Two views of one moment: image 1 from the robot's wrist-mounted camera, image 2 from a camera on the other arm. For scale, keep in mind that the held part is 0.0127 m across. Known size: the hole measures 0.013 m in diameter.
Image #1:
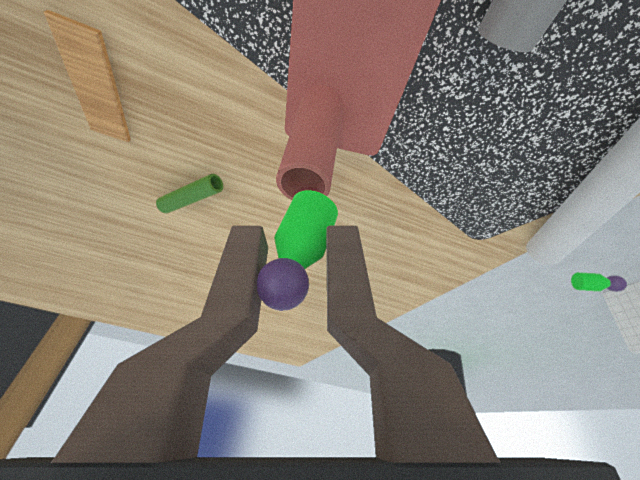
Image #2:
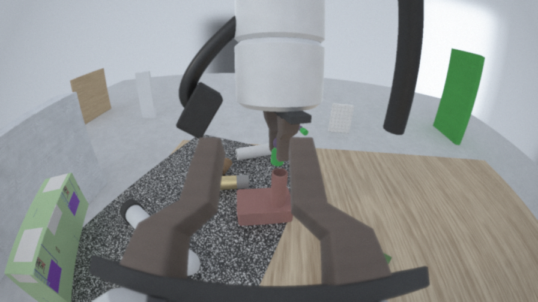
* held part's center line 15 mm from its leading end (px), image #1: (296, 252)
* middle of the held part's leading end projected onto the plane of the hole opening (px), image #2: (276, 169)
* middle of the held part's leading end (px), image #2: (277, 162)
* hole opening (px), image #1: (303, 185)
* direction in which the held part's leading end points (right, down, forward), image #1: [0.28, -0.78, 0.56]
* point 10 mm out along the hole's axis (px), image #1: (296, 211)
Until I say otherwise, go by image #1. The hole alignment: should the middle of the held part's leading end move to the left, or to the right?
left
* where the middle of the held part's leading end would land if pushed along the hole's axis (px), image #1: (320, 183)
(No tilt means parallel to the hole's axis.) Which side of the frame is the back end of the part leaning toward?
Left
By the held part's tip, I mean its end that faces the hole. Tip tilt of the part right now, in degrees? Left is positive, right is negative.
-9°
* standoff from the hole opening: 9 mm
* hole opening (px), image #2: (279, 172)
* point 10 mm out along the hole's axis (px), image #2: (280, 164)
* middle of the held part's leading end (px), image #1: (315, 207)
